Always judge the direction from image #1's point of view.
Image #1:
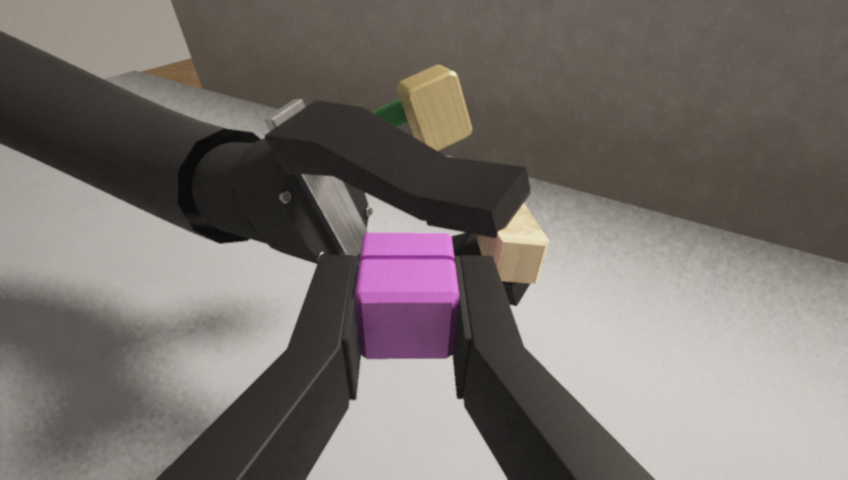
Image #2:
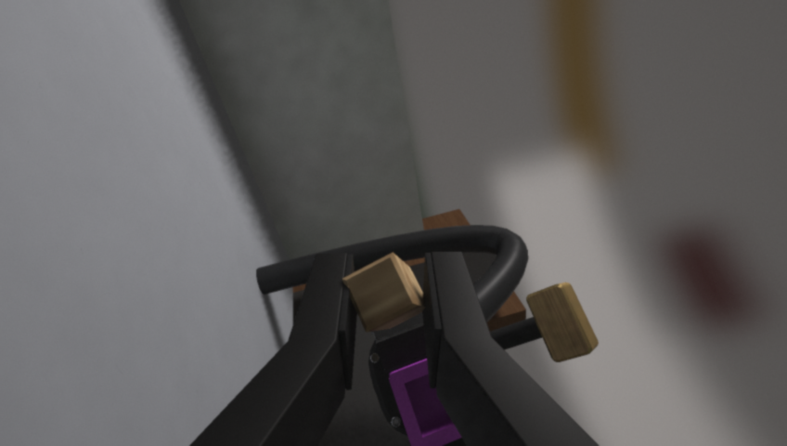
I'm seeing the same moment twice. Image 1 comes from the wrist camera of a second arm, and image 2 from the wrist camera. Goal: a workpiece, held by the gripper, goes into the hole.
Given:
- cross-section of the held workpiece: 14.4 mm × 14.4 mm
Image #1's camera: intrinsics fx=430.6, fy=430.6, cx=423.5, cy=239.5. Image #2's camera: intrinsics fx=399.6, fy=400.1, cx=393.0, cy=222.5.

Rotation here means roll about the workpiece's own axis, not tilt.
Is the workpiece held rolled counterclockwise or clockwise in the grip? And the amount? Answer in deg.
clockwise, 25°
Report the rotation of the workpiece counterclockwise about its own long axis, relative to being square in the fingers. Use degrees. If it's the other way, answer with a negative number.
-25
